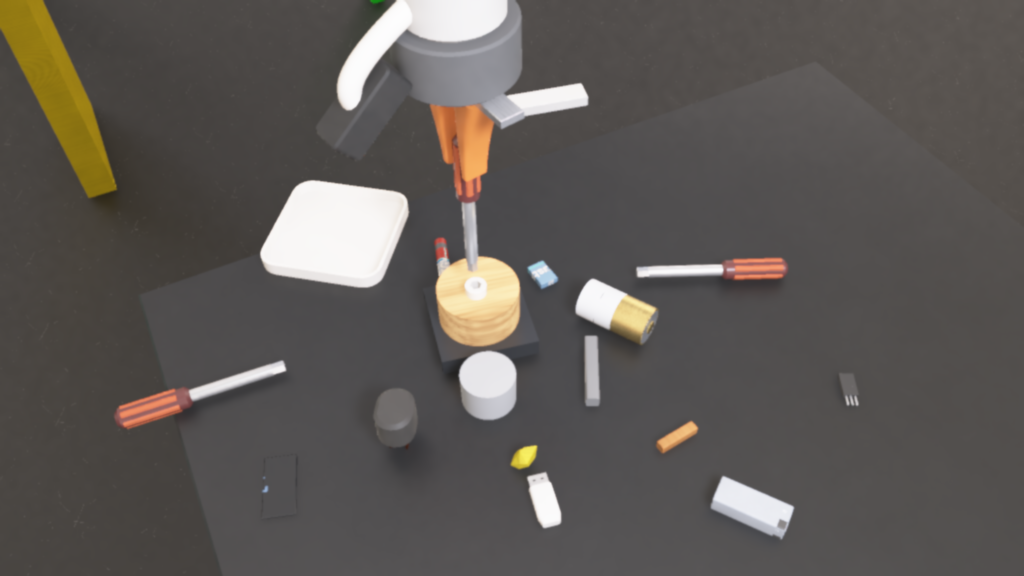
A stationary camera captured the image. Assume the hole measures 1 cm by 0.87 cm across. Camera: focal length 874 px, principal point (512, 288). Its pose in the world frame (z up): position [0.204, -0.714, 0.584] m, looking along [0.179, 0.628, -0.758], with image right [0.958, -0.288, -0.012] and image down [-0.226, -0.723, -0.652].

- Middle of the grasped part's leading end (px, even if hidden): (472, 268)
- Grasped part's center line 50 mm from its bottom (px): (469, 222)
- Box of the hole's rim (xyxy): [469, 280, 481, 289]
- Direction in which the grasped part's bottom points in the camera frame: [0.01, 0.66, 0.76]
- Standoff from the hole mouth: 18 mm
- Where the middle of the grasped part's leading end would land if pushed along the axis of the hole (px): (473, 283)
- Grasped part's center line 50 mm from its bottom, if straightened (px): (469, 223)
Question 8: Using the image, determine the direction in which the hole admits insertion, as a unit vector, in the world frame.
[0.00, 0.00, -1.00]
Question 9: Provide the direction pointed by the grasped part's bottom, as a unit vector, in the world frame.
[-0.01, 0.00, -1.00]
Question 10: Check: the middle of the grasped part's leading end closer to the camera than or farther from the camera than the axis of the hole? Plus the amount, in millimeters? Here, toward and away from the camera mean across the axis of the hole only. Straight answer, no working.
Farther, 1 mm
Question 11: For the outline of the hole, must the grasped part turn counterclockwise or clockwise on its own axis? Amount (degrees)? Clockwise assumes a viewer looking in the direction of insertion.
Clockwise, 21 degrees
